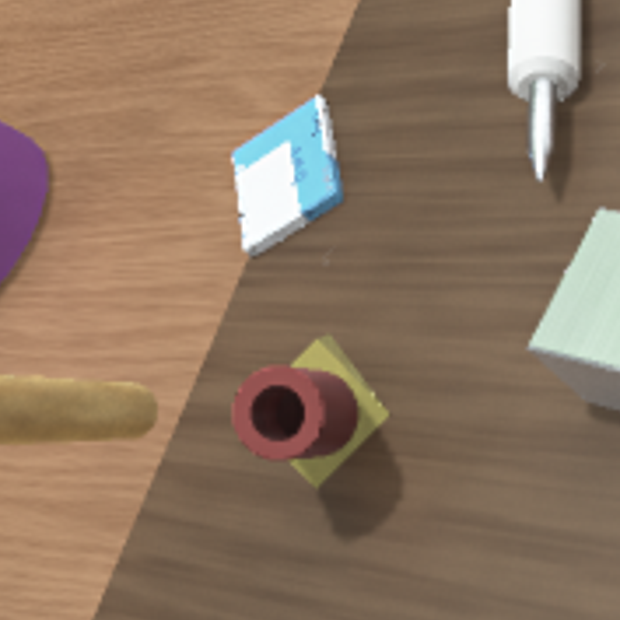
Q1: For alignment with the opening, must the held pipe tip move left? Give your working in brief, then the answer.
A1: Tip at [130, 411], opening at [277, 413]
Gap along the axis ≈ 83.7 mm
Pushed straight in, it lands at [289, 412]
Its miss has a component of 11.6 px right
Scale that way ≈ 5.52 px/mm
Offset = 11.6 / 5.52 = 2.1 mm
Answer: yes

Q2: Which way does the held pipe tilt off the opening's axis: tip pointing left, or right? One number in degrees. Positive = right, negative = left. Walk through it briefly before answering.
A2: Tip at [130, 411]
30 mm back along its center line: [50, 410]
If it were straight, that would be at [42, 410]
The difference has a component of 7.5 px right
At about 8.25 px/mm, that's 7.5 / 8.25 = 0.9 mm
Its back end leans asin(0.9 / 30) = 2° that way, so its tip points left
Answer: -2
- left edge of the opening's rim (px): [250, 413]
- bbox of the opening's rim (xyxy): [250, 385, 304, 441]
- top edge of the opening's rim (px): [277, 385]
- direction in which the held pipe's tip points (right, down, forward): [0.22, 0.02, 0.97]
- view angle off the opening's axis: 15°
